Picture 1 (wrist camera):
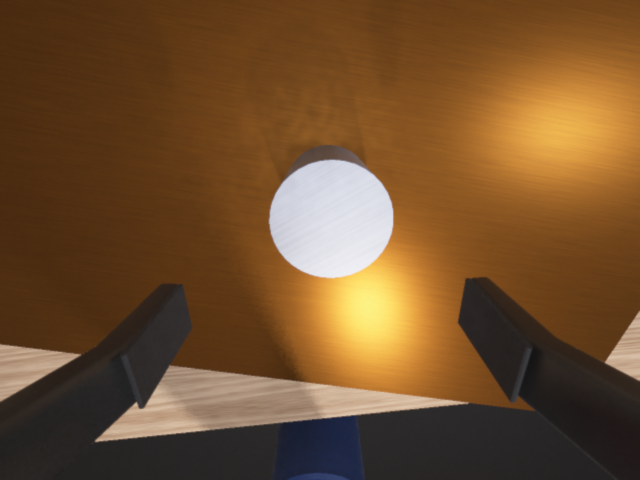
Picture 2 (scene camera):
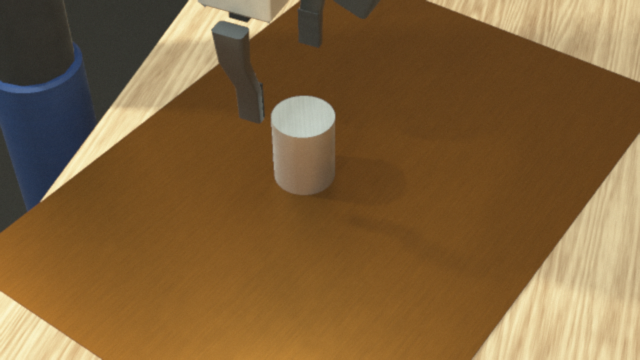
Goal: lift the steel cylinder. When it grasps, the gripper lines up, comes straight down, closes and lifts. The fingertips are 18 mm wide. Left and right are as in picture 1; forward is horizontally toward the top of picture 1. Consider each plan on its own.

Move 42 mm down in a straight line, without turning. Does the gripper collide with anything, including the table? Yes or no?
No

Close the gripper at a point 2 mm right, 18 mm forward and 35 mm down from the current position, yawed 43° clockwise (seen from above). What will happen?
It's held firmly, and lifts cleanly.

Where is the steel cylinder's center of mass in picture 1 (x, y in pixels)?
[329, 202]
